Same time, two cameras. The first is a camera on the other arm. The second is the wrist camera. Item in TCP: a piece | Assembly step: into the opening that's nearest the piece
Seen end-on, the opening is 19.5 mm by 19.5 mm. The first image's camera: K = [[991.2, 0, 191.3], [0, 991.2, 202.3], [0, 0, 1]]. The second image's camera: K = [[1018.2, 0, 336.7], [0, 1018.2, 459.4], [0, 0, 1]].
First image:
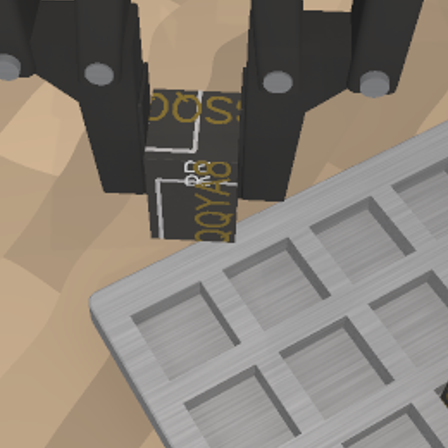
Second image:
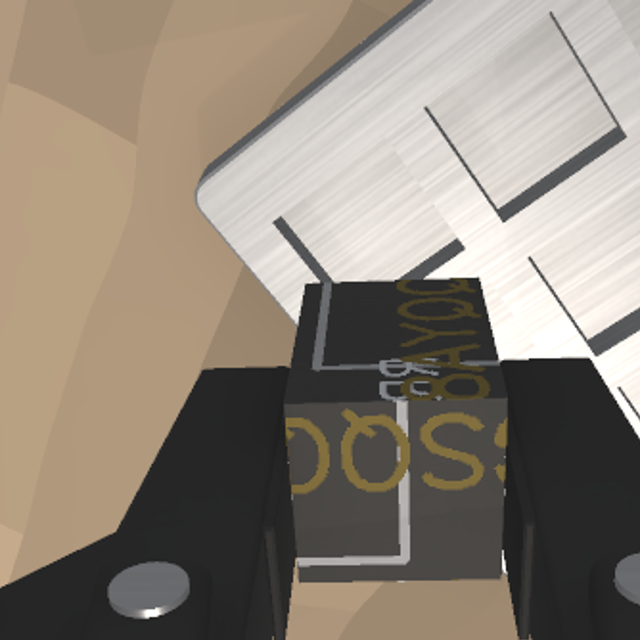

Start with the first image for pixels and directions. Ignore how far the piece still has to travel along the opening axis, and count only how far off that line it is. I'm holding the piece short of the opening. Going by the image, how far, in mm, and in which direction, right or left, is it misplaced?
2 mm, right

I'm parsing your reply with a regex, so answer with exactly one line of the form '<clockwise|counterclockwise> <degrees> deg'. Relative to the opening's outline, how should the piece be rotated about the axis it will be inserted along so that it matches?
counterclockwise 34 deg

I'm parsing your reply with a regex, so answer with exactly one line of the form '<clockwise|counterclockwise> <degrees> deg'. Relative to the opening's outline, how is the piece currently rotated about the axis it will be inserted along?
clockwise 34 deg

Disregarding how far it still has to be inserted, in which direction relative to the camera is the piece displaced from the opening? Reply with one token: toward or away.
away

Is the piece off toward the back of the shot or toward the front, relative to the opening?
Toward the back

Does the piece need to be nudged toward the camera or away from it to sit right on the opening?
Toward it
